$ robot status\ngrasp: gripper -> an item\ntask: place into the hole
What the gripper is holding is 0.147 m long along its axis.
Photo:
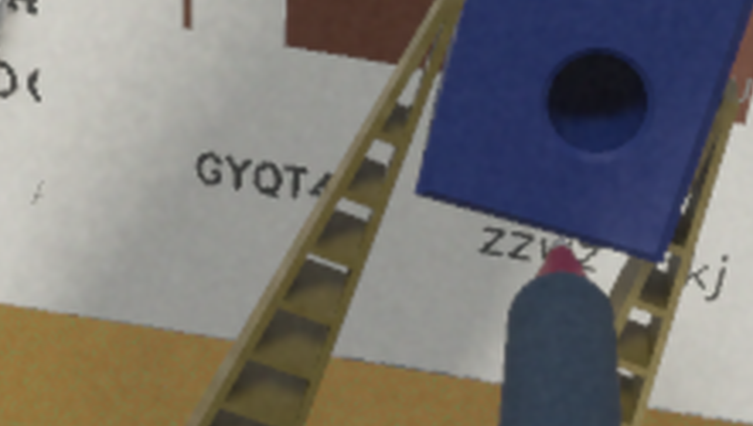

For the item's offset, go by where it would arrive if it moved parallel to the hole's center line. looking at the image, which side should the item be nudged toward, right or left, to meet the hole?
right
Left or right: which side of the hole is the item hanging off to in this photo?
left
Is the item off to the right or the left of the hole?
It's off to the left.
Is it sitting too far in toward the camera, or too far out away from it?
Too far out away from it
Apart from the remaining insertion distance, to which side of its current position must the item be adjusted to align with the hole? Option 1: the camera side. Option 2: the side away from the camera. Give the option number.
1
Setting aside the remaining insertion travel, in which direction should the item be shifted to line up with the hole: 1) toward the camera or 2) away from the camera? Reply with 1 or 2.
1
